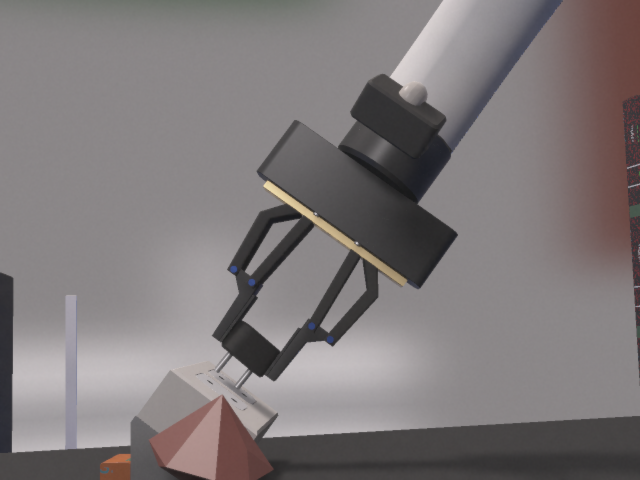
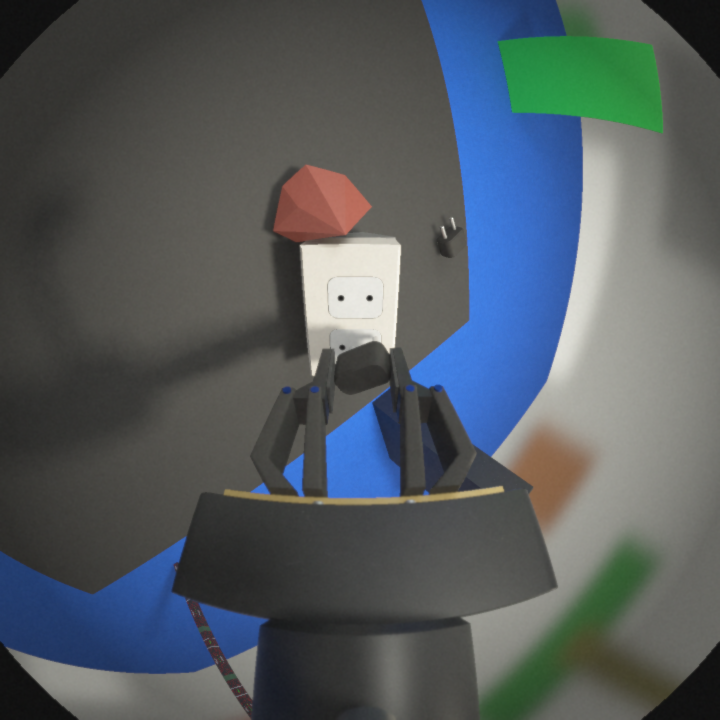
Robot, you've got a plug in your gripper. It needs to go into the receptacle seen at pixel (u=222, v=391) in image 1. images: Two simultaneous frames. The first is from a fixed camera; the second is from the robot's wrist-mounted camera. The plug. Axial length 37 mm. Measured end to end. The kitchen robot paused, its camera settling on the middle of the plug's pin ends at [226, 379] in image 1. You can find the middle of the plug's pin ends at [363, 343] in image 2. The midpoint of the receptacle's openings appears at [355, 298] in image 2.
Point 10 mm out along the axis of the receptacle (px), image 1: [231, 378]
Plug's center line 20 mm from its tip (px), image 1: [245, 356]
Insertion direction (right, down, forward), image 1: [-0.58, 0.81, -0.04]
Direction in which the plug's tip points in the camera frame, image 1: [-0.62, 0.76, -0.20]
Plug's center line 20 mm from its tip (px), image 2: [362, 361]
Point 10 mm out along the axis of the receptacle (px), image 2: [355, 303]
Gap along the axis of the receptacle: 1.5 mm
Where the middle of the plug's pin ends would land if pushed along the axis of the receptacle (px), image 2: [363, 342]
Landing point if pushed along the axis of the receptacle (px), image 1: [224, 381]
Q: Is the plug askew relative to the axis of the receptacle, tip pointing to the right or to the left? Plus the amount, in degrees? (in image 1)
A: 3 degrees left
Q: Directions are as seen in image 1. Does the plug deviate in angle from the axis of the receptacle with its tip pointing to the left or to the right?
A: Left
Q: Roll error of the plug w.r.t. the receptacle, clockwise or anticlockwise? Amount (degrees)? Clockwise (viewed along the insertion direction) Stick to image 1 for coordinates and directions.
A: 29 degrees anticlockwise
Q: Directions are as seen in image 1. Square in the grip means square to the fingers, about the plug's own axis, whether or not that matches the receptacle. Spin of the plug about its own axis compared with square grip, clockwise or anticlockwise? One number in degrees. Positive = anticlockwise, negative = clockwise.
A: 28
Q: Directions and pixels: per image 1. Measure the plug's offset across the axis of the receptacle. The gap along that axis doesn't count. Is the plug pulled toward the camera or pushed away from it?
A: pushed
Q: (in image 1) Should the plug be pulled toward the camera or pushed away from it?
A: pulled
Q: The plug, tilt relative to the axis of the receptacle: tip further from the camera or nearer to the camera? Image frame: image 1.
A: Nearer
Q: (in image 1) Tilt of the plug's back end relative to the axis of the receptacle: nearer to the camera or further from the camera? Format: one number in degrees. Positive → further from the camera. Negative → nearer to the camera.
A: 9
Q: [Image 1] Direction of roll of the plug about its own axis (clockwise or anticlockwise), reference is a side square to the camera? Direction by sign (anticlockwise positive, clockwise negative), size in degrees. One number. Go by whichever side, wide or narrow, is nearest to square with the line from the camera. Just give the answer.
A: 23
